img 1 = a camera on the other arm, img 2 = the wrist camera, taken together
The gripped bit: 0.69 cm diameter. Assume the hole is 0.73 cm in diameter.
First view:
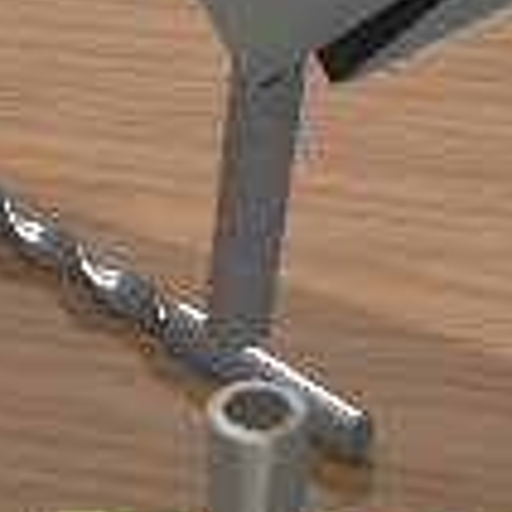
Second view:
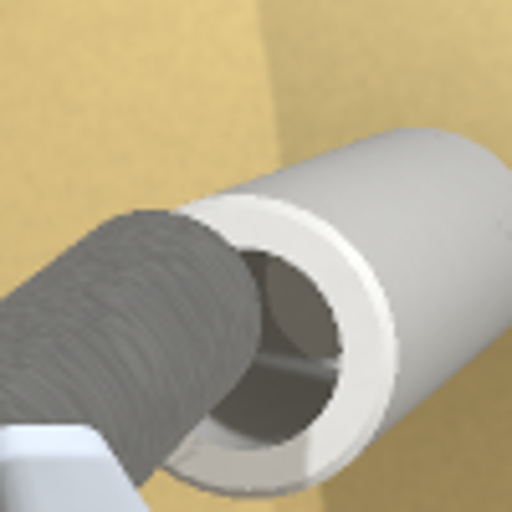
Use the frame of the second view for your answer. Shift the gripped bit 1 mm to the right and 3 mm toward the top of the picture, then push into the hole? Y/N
No. That move goes the wrong way. Swing the gripped bit's tail end 6° toward the top of the picture, pivoting on its leading end. Move the gripped bit 1 mm to the right and 3 mm toward the bottom of the picture. Then slide it straight in.

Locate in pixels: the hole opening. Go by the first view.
(257, 408)

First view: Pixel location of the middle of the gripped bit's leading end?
(236, 332)

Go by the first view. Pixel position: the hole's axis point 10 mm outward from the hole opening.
(259, 329)

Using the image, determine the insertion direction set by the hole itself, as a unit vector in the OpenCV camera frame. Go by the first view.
[-0.03, 0.70, 0.72]

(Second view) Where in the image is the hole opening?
(239, 348)

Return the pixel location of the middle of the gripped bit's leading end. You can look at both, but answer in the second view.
(163, 307)

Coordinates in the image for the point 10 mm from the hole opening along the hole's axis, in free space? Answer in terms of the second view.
(171, 388)

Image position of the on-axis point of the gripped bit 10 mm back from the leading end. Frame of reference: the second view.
(82, 380)

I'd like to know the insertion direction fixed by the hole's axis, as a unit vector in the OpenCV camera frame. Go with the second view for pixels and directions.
[0.39, -0.03, 0.92]

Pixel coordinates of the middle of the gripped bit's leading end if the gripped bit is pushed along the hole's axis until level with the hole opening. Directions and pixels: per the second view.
(224, 277)

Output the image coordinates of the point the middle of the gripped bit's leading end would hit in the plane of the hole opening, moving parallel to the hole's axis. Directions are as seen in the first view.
(235, 402)
